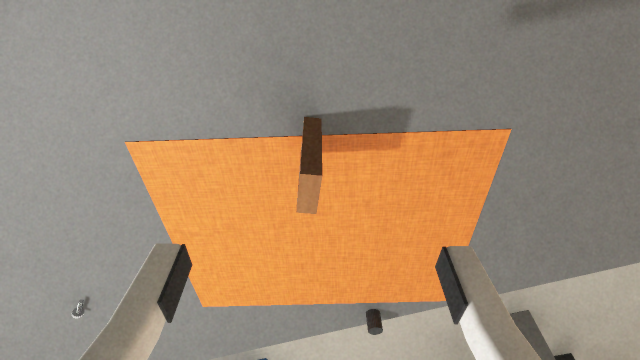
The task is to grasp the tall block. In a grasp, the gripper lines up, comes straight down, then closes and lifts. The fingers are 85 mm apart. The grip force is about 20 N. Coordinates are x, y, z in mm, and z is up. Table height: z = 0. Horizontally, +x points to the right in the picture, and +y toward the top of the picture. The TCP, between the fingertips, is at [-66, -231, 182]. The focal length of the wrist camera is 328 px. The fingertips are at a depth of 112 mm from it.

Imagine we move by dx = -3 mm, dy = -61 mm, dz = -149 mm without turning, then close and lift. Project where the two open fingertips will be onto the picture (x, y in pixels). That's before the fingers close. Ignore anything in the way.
[261, 155] and [365, 156]

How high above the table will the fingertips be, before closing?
33 mm

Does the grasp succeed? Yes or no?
Yes

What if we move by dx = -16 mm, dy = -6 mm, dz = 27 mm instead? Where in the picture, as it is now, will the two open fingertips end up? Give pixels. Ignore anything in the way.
[107, 343] and [404, 345]

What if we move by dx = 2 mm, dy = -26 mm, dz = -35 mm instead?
[230, 230] and [410, 232]

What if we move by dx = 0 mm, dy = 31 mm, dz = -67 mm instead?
[218, 87] and [410, 90]

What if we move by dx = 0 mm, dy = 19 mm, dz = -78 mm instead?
[228, 102] and [401, 105]

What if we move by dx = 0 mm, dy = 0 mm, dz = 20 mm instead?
[167, 310] and [457, 311]

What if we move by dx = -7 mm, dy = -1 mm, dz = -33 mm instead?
[197, 193] and [398, 195]

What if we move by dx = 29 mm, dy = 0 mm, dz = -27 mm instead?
[281, 200] and [490, 203]

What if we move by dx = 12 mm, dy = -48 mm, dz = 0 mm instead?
[245, 326] and [441, 327]
